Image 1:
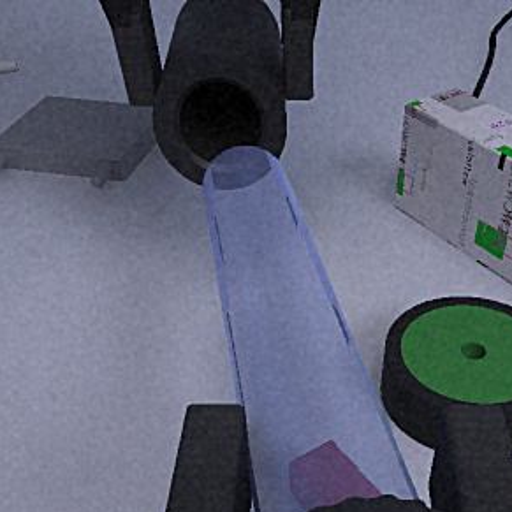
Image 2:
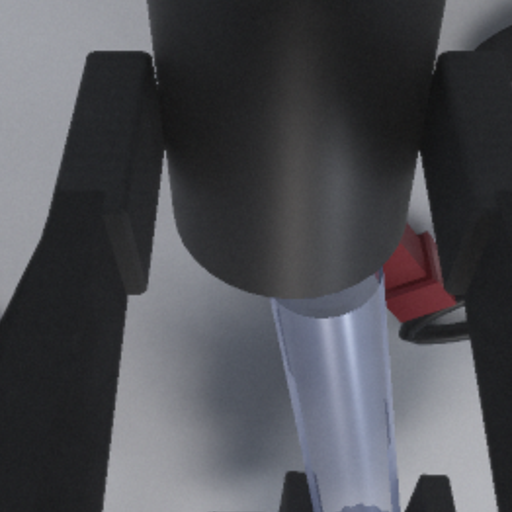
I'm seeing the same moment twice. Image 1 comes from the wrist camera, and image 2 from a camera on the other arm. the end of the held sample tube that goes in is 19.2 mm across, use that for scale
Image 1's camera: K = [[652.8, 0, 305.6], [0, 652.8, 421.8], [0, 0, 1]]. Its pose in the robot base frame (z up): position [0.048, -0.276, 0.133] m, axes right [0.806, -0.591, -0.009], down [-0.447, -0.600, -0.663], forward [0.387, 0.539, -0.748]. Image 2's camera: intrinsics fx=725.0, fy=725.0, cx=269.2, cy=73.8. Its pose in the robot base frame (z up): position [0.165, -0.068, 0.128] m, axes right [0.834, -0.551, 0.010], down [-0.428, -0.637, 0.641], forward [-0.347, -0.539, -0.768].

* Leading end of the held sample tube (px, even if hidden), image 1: [245, 187]
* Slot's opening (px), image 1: [220, 127]
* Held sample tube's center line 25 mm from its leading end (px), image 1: [259, 238]
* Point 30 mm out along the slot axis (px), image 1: [214, 188]
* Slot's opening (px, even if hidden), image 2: [289, 198]
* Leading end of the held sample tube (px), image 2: [323, 264]
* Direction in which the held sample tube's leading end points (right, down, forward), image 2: [-0.13, -0.82, -0.55]
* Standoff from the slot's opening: 21.3 mm
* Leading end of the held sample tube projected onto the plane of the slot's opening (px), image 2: [330, 174]
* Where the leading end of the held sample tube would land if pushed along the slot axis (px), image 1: [246, 145]
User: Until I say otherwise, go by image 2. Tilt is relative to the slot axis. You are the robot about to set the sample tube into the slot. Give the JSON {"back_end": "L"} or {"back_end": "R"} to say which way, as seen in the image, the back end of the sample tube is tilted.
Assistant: {"back_end": "R"}
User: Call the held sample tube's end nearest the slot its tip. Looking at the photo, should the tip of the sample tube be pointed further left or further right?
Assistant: It should be pointed further right.
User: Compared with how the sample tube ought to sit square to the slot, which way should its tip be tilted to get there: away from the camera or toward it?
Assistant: Toward it
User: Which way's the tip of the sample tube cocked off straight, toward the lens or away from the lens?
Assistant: Away
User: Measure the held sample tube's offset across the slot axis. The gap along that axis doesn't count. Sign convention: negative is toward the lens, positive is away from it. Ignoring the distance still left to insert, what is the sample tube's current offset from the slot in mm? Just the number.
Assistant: 5.1
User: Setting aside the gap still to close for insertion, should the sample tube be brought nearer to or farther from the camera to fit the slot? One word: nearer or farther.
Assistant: nearer
